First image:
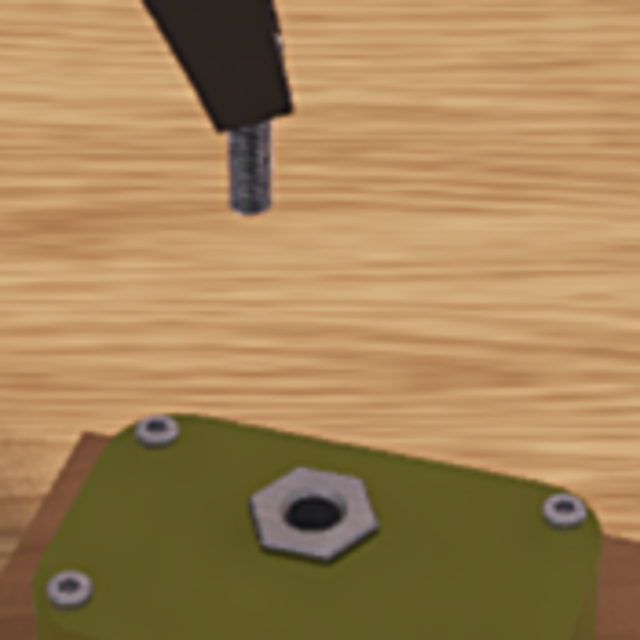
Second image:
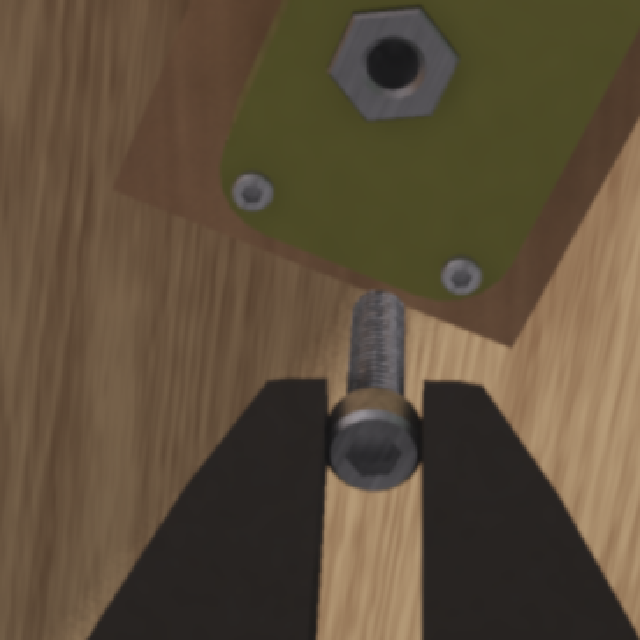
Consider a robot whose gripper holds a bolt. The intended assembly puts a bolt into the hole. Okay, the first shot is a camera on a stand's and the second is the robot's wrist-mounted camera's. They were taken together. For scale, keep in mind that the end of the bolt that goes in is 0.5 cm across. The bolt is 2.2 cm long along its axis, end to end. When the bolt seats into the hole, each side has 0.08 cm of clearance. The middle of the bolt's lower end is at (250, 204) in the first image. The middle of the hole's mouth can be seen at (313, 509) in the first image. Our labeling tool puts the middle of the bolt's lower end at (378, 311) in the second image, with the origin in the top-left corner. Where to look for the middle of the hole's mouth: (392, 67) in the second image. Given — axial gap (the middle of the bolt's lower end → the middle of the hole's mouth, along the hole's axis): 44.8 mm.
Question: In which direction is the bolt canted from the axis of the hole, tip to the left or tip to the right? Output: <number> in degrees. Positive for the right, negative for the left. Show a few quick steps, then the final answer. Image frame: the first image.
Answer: Tip at (250, 204)
10 mm back along its center line: (249, 130)
If it were straight, that would be at (249, 130)
The difference has a component of 0.0 px to the right
At about 9.23 px/mm, that's 0.0 / 9.23 = 0.0 mm
Its rear end leans asin(0.0 / 10) = 0° that way
Final answer: 0

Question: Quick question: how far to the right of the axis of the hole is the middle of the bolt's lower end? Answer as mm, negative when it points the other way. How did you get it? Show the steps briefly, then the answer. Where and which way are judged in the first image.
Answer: Tip at (250, 204), hole at (313, 509)
Gap along the axis ≈ 44.8 mm
Pushed straight in, it lands at (252, 509)
Its miss has a component of 60.5 px to the left
Scale that way ≈ 8.48 px/mm
Offset = 60.5 / 8.48 = 7.1 mm
Final answer: -7.1
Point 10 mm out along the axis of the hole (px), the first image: (313, 444)
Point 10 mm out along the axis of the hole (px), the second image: (392, 98)
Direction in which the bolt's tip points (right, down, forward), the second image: [0.02, -0.34, 0.94]
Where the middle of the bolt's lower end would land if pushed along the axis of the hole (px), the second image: (386, 121)
